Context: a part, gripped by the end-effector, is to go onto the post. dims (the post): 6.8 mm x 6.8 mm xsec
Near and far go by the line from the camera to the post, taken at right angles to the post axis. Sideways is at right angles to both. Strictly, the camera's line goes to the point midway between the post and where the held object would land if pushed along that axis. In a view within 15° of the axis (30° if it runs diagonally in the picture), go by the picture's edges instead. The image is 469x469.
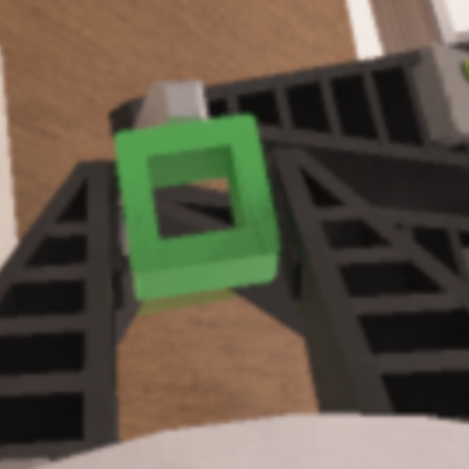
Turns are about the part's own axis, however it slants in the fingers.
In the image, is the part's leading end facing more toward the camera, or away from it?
Away
